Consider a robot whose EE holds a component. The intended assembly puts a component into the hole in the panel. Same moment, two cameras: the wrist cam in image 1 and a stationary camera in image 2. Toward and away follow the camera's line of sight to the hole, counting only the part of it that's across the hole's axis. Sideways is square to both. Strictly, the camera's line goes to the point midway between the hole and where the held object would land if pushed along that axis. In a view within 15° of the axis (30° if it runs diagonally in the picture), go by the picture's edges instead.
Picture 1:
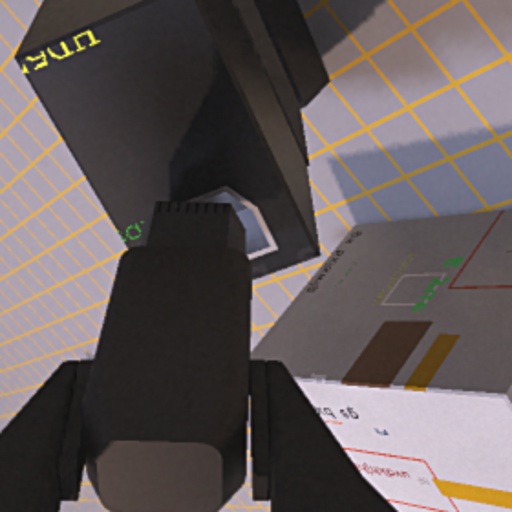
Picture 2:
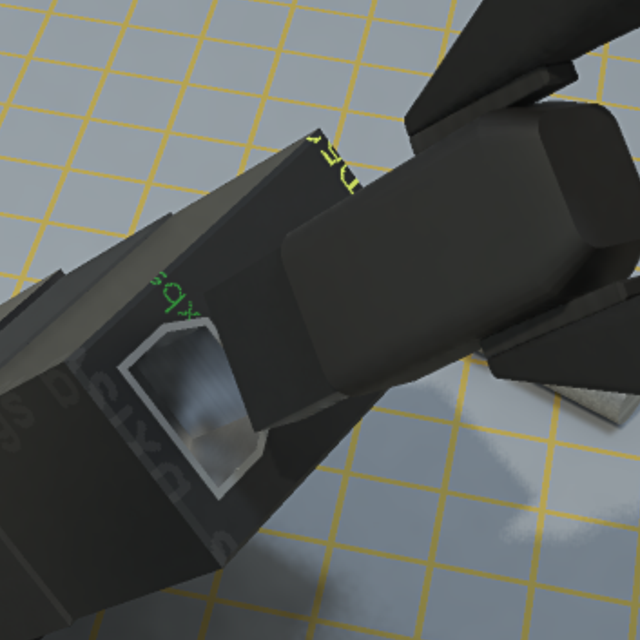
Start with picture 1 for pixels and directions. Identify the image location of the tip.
(193,235)

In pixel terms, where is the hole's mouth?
(208,234)

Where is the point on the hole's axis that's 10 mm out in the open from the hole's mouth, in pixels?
(207,263)

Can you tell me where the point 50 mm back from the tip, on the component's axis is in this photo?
(167,428)

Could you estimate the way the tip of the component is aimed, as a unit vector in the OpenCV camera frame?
[0.04, -0.49, 0.87]

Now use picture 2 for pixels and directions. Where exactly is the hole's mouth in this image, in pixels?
(205,397)

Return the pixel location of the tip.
(268,353)

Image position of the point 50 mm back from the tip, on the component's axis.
(536,207)

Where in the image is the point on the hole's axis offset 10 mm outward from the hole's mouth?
(250,376)

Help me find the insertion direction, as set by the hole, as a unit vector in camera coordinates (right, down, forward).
[-0.53, 0.26, 0.81]

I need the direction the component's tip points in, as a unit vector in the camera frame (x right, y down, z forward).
[-0.53, 0.30, 0.79]

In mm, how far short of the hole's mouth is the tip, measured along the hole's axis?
8.5 mm

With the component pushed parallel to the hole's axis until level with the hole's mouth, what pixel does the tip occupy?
(229,371)

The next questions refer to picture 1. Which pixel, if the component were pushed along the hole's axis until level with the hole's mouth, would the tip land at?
(195,210)

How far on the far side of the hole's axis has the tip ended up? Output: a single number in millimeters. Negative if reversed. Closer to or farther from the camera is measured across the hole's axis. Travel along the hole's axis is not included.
-5.2

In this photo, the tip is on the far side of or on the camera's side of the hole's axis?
camera's side

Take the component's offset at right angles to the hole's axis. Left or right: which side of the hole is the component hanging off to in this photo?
left

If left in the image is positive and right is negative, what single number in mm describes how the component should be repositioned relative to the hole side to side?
-2.7 mm

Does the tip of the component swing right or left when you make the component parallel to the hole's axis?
left

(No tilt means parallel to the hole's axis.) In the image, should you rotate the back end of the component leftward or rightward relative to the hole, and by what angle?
Rightward, 2°

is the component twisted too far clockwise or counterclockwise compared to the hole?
clockwise

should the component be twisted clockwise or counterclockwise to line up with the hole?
counterclockwise

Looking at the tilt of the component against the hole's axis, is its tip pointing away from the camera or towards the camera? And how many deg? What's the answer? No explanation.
away, 1°

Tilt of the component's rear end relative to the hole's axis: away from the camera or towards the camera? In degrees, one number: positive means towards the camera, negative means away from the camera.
1
